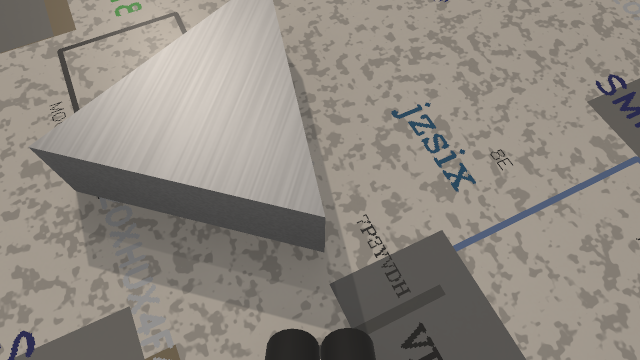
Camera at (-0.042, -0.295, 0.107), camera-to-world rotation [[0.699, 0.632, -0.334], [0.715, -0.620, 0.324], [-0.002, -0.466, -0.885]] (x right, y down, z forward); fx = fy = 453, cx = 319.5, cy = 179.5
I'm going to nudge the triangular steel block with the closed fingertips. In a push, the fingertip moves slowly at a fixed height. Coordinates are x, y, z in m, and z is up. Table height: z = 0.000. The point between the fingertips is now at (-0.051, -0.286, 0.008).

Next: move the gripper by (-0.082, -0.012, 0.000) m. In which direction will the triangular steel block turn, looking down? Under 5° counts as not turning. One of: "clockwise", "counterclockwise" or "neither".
clockwise
